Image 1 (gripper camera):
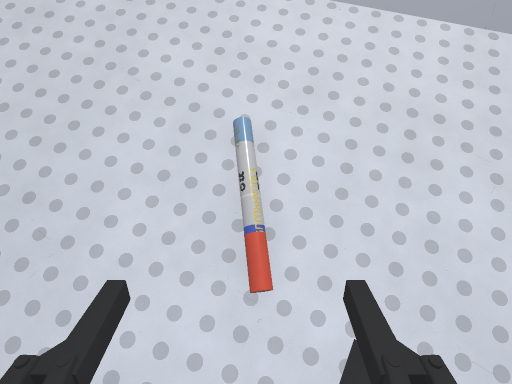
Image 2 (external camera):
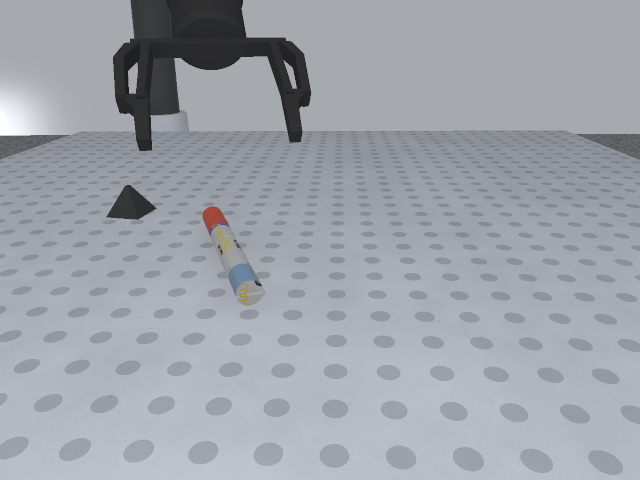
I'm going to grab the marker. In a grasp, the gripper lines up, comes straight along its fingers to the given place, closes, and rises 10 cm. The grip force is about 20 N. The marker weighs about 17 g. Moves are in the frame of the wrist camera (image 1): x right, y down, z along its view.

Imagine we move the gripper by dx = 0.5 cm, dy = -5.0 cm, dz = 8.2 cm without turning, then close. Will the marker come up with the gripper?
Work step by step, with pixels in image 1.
Open fingertips: (179, 190) and (319, 190)
Their height above the table: 1.2 cm
Way in: clear.
The fingers overlap it by 1.4 cm from their tips.
Width at the pads: 1.5 cm
Once gripped, the pads press on it about 10° from head-on.
Weight: about 17 g
Center of mass: (250, 197)
The pads can hold that.
Answer: Yes

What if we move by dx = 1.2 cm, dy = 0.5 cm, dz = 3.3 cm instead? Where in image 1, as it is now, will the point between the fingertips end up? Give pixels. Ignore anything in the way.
(259, 280)

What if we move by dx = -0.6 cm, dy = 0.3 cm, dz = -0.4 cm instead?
(223, 297)

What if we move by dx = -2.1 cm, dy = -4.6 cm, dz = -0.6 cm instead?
(190, 198)
